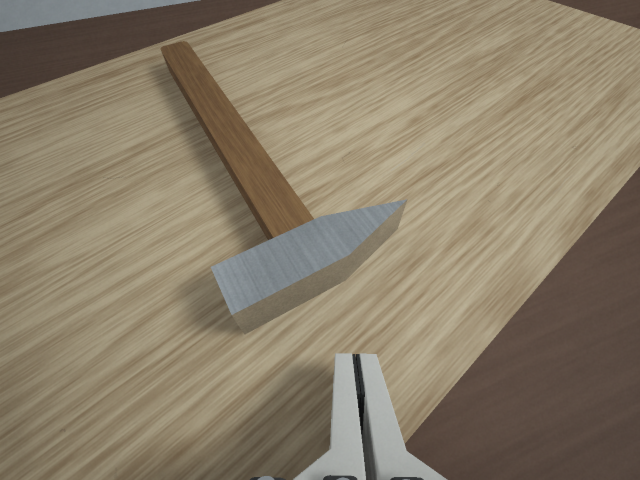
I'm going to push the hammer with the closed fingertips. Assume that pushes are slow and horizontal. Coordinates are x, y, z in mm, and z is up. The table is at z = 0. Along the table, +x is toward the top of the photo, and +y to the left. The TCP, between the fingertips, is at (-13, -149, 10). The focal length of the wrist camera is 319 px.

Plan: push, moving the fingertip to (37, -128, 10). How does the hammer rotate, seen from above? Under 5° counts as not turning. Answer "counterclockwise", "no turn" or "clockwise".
no turn

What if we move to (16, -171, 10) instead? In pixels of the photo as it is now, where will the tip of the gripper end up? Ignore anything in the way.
(408, 295)

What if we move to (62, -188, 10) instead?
(428, 202)

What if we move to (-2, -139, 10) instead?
(325, 342)

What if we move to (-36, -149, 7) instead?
(358, 462)
